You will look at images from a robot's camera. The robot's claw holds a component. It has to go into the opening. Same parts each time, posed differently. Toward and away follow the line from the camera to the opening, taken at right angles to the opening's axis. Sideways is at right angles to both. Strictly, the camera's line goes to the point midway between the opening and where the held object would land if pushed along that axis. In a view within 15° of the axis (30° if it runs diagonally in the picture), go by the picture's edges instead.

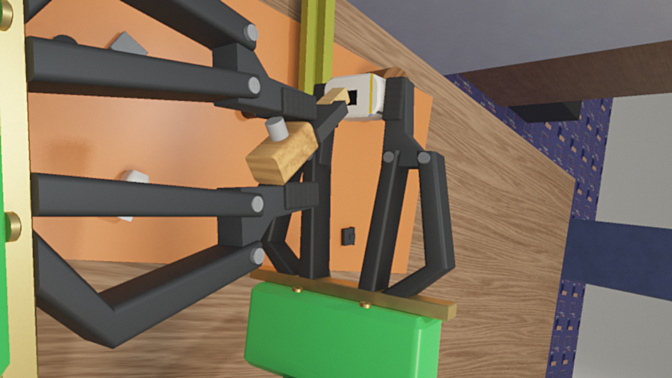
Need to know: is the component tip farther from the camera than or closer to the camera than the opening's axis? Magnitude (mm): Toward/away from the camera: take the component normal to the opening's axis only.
2 mm closer
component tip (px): (342,93)

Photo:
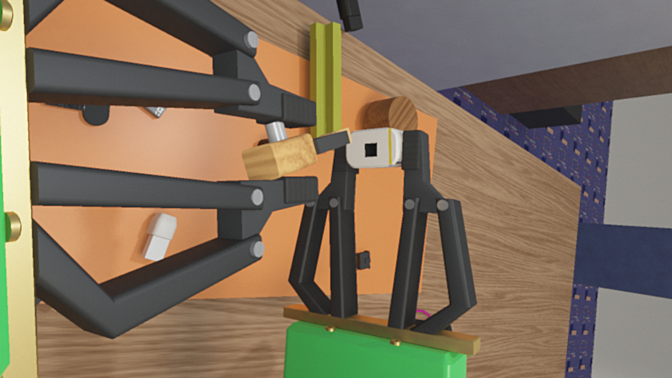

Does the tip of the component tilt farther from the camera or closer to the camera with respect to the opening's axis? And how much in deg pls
3 degrees farther
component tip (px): (345,136)

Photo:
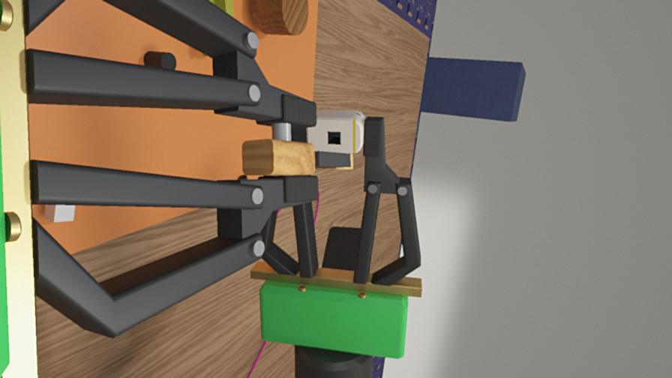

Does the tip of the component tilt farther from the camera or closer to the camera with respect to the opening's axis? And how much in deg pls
10 degrees farther
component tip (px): (347,162)
